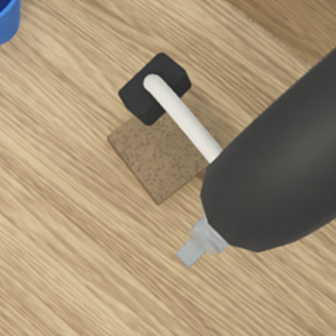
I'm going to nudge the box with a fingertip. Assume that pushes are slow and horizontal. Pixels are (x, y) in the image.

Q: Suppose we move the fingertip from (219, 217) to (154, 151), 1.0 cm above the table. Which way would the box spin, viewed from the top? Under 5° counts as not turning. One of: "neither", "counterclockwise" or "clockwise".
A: clockwise
